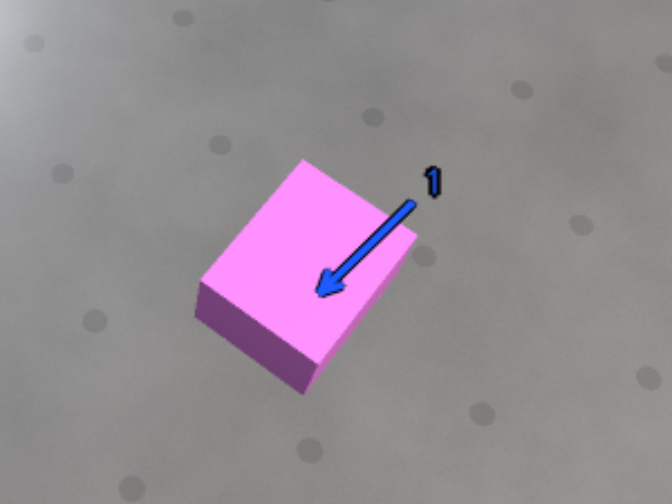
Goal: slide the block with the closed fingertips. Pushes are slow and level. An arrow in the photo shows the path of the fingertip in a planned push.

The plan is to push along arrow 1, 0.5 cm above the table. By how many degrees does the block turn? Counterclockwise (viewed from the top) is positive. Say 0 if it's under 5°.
-13
